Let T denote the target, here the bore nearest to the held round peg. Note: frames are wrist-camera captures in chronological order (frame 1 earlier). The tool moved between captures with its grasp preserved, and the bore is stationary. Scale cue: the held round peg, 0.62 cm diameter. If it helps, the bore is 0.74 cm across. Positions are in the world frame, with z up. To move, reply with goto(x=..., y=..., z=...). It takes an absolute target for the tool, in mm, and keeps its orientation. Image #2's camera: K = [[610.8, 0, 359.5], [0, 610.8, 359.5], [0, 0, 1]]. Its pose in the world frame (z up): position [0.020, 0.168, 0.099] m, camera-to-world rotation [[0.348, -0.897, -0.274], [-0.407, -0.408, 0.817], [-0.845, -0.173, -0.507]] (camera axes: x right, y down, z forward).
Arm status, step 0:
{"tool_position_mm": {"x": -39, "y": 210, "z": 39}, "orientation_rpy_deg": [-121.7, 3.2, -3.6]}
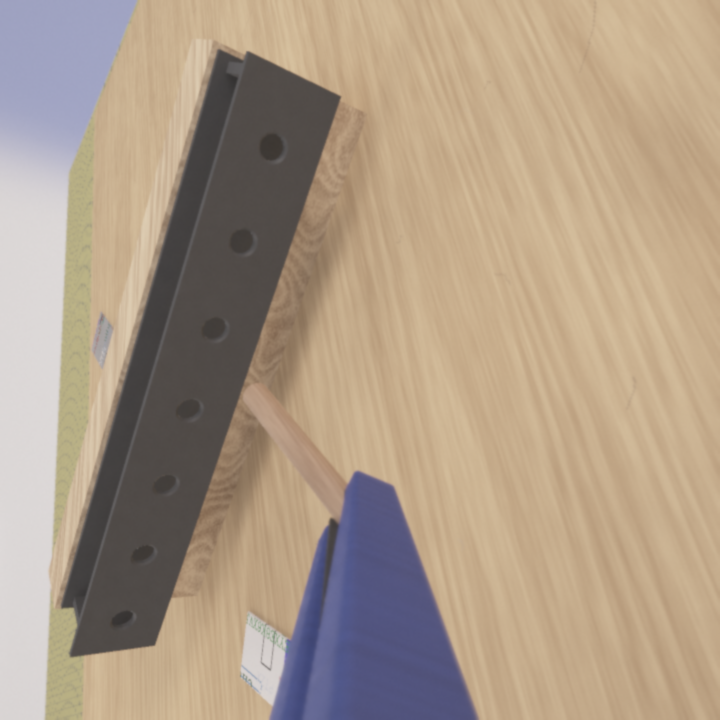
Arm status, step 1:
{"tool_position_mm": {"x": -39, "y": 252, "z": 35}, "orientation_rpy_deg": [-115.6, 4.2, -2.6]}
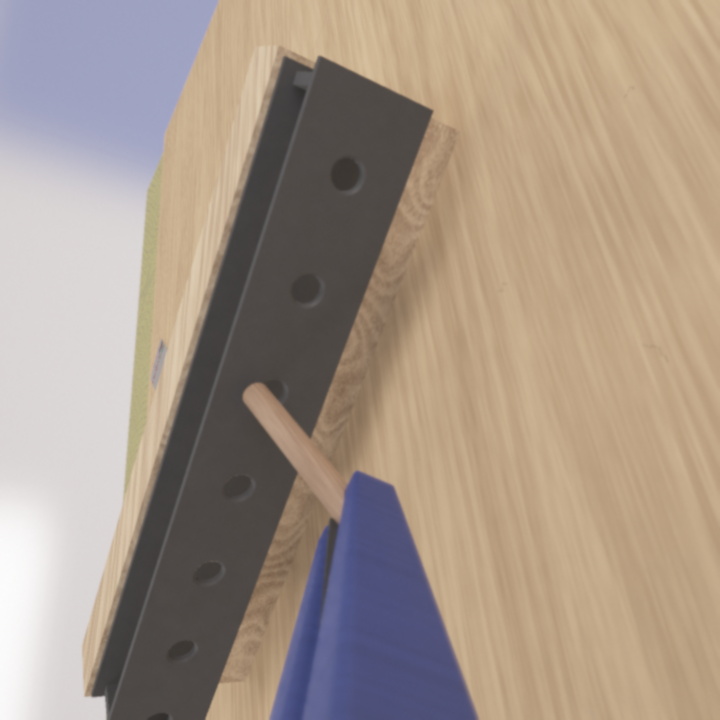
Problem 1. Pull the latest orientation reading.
[-115.6, 4.2, -2.6]
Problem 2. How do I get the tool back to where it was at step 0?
goto(x=-39, y=210, z=39)
